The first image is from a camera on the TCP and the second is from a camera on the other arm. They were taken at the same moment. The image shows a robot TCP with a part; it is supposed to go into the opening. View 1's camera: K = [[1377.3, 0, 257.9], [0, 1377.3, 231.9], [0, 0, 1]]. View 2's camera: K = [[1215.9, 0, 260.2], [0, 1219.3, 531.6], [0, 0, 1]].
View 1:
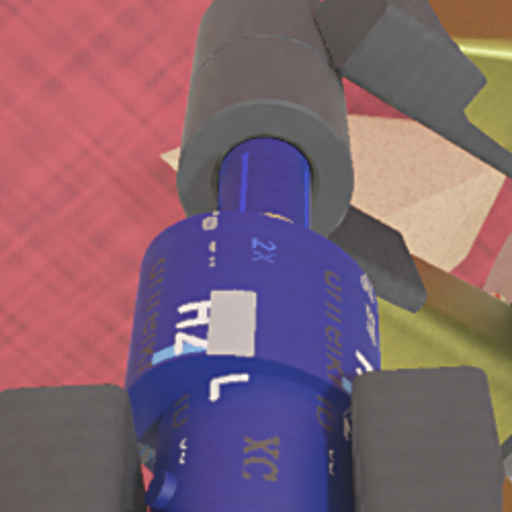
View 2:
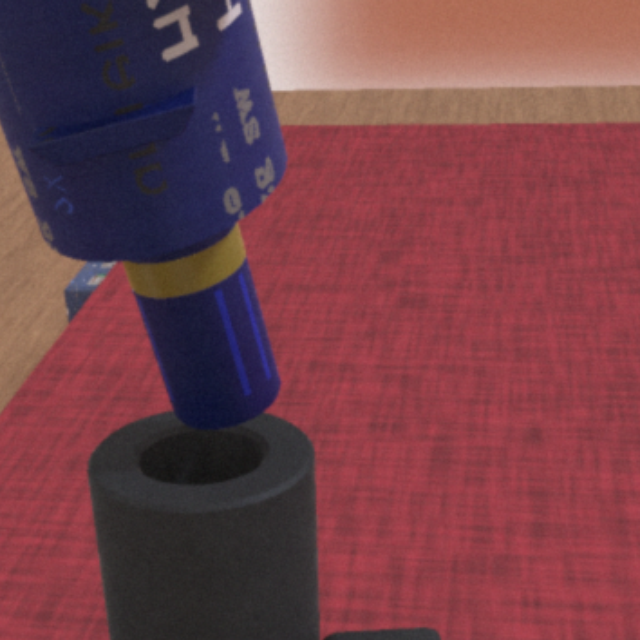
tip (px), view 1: x=265, y=172
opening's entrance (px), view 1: x=265, y=183
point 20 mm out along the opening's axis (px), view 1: x=264, y=276
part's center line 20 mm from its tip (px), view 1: x=259, y=309
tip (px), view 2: x=228, y=399
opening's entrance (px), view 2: x=200, y=452
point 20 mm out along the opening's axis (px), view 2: x=181, y=209
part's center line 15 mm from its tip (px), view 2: x=176, y=230
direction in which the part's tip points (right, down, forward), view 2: [0.24, 0.77, 0.59]
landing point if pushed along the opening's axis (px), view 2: x=230, y=441
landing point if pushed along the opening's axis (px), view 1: x=265, y=156
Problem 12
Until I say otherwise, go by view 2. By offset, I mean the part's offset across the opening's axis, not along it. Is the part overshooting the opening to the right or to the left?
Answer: right
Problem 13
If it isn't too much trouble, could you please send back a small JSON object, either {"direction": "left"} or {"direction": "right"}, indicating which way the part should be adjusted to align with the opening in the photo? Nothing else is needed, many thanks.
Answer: {"direction": "left"}
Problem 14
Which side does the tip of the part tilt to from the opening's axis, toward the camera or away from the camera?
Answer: away
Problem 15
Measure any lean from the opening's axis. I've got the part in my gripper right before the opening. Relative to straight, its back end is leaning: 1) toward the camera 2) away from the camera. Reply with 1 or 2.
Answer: 1
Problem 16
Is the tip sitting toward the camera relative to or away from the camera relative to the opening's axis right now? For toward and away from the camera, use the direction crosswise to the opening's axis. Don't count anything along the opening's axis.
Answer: away
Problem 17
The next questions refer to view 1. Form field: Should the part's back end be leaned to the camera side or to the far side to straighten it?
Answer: The back end should be leaned 13° to the camera side.
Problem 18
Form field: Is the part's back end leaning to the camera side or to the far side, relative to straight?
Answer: The back end leans 13° to the far side.
